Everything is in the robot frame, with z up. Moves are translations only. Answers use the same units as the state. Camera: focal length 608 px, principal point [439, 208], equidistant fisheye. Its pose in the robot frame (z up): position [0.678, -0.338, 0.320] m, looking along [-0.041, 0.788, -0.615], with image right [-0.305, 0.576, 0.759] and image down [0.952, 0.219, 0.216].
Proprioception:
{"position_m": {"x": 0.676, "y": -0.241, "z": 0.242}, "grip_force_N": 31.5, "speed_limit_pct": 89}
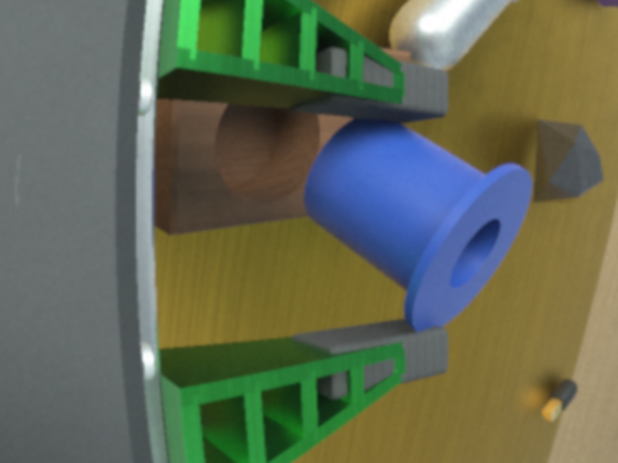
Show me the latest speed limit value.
89%
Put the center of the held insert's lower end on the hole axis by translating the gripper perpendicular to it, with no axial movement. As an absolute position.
{"x": 0.674, "y": -0.242, "z": 0.242}
